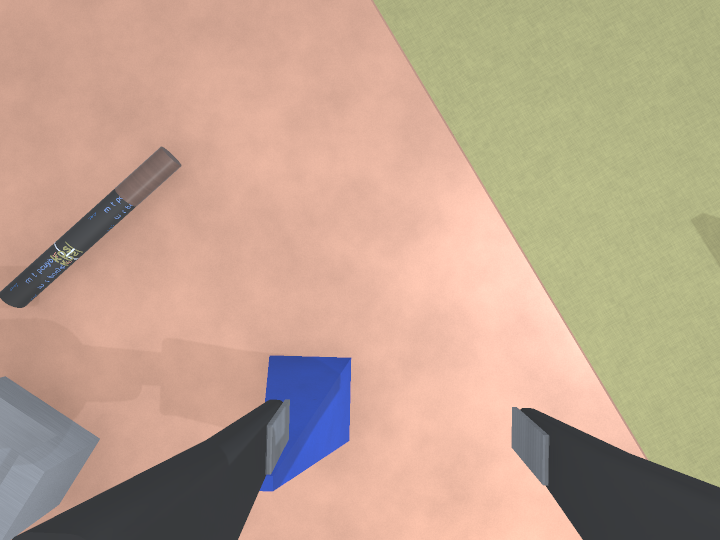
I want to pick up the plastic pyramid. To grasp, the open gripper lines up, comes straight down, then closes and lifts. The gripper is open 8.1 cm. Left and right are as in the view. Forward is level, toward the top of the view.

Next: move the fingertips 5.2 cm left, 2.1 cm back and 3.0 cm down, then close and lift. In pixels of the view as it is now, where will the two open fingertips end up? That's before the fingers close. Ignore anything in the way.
(189, 441) and (368, 447)

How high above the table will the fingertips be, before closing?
8.0 cm

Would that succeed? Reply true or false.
true

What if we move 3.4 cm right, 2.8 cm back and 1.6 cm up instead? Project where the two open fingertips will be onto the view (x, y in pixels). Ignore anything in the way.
(382, 526) and (638, 537)

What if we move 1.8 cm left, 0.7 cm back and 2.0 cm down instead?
(258, 416) and (450, 423)

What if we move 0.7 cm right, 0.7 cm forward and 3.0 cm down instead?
(318, 377) and (501, 383)

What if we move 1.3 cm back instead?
(289, 454) and (511, 463)
